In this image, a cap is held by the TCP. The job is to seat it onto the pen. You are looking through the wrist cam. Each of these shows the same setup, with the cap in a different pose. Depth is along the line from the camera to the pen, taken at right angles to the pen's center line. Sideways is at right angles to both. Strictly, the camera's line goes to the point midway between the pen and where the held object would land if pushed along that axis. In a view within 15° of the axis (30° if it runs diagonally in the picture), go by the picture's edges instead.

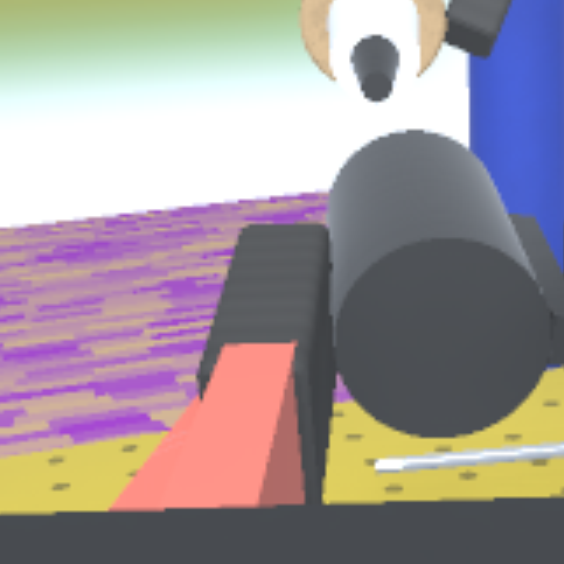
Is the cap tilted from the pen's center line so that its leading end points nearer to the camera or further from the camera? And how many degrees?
further, 4.5 degrees
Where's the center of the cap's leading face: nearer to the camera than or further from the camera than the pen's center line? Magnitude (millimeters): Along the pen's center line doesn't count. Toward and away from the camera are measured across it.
further, 3 mm
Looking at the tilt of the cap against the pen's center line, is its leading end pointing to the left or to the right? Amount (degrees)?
left, 2.4 degrees
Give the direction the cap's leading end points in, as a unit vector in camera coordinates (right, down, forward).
[-0.09, -0.38, 0.92]

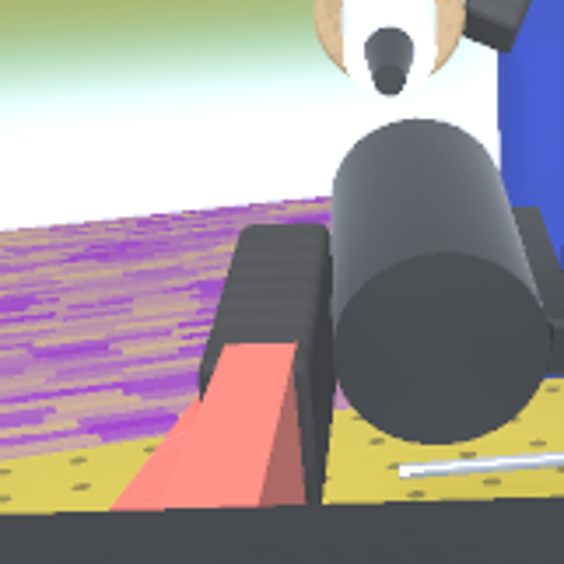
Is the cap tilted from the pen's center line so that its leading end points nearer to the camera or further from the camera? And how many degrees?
further, 0.2 degrees
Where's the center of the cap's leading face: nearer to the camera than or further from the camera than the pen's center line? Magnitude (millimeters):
further, 5 mm
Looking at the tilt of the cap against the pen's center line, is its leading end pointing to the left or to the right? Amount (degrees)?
left, 2.4 degrees
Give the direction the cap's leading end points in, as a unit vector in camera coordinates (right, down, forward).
[-0.07, -0.45, 0.89]

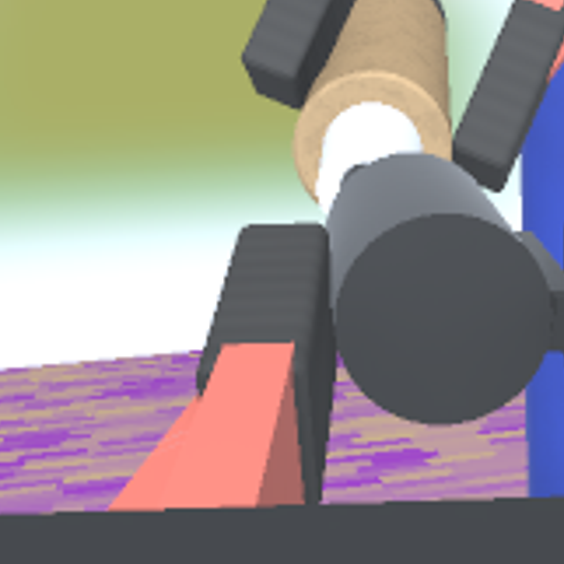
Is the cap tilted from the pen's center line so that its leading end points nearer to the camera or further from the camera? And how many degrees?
further, 6.5 degrees
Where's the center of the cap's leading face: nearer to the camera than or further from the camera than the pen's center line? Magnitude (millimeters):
nearer, 1 mm
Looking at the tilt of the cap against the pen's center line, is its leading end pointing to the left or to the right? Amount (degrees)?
left, 5.0 degrees
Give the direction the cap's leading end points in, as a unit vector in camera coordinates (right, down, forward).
[-0.10, -0.26, 0.96]

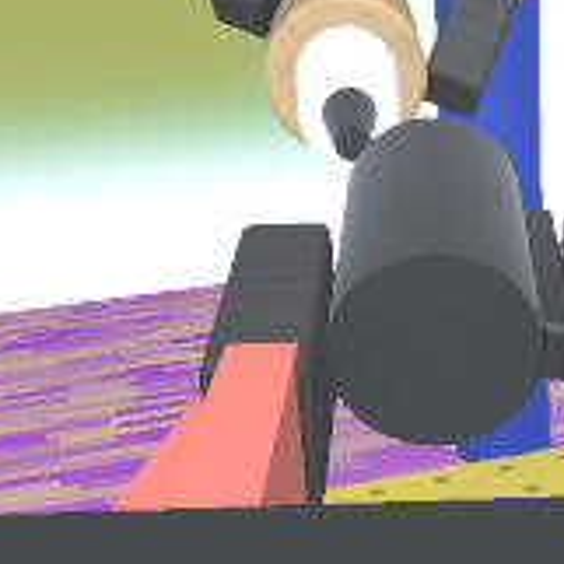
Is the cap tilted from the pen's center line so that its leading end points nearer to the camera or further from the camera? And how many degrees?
nearer, 2.8 degrees
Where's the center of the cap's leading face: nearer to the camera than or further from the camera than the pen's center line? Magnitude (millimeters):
further, 4 mm
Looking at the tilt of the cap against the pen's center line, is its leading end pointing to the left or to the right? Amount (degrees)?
right, 4.8 degrees
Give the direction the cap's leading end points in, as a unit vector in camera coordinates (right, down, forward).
[-0.01, -0.45, 0.89]

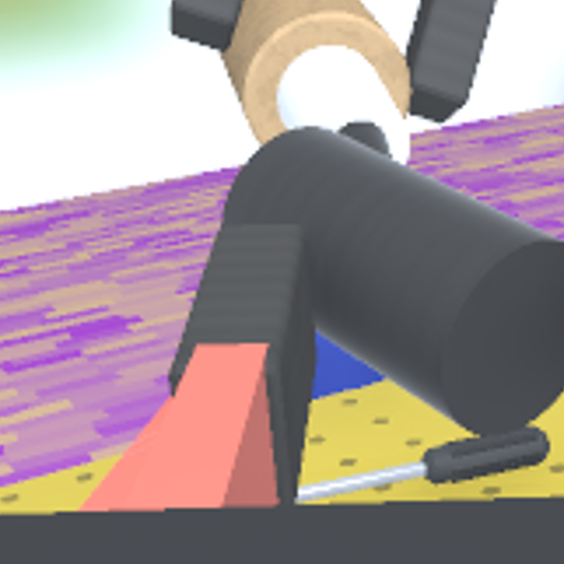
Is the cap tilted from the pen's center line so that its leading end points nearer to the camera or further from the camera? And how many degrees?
nearer, 11.5 degrees
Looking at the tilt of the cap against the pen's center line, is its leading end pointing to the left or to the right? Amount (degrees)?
left, 22.6 degrees
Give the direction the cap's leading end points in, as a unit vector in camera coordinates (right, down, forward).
[-0.64, -0.37, 0.67]

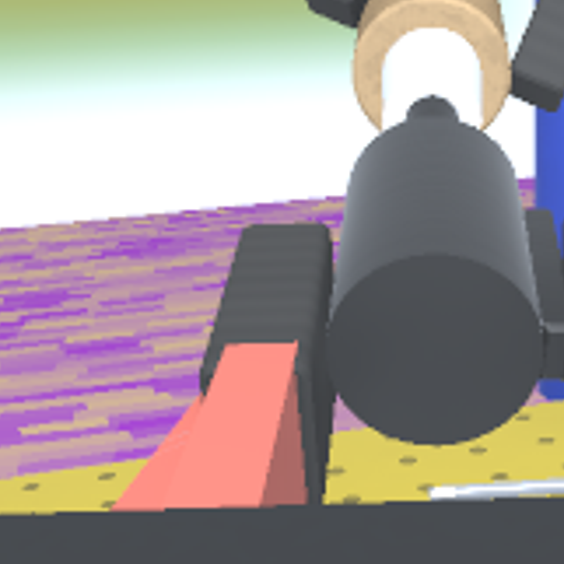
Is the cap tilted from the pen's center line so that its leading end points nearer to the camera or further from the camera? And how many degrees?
0.0 degrees
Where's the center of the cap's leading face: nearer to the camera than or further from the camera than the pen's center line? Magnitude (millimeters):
0 mm
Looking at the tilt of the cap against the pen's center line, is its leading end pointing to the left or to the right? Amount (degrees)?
0.0 degrees
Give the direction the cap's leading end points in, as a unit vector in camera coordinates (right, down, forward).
[-0.01, -0.45, 0.89]

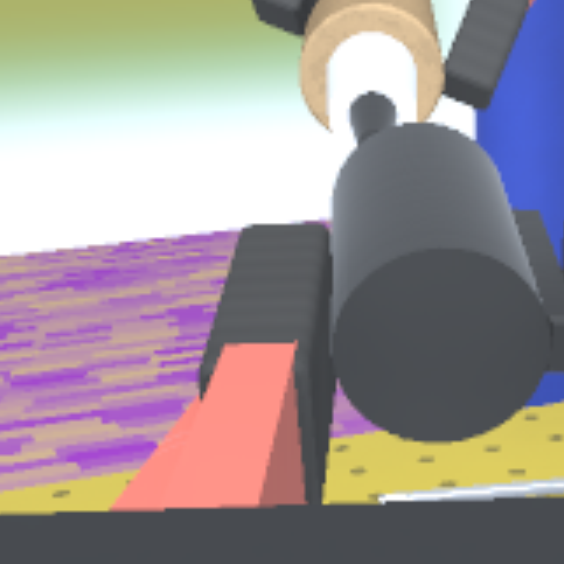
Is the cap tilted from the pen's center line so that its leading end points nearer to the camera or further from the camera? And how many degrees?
further, 0.6 degrees
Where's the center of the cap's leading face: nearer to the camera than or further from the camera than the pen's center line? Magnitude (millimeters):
nearer, 3 mm
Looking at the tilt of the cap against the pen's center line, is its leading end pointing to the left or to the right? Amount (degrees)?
left, 1.2 degrees
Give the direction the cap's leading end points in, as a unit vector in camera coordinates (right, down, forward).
[-0.07, -0.43, 0.90]

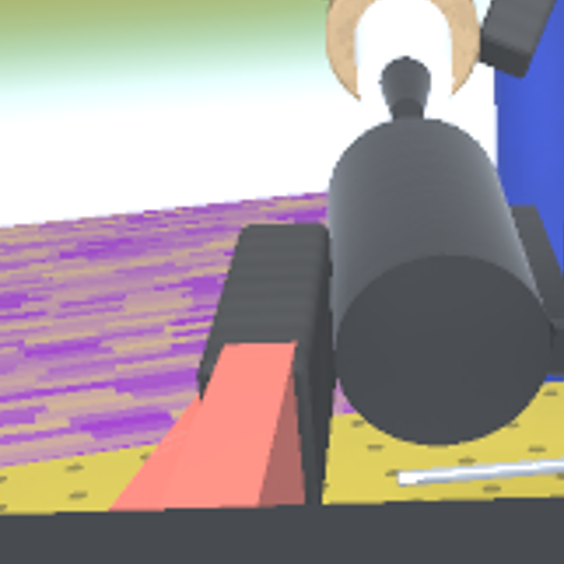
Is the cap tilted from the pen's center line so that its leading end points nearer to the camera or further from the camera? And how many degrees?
nearer, 0.3 degrees
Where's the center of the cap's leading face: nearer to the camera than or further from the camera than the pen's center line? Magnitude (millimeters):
further, 2 mm
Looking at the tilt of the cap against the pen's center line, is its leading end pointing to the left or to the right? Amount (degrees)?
left, 2.8 degrees
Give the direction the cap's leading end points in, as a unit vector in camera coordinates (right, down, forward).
[-0.09, -0.46, 0.89]
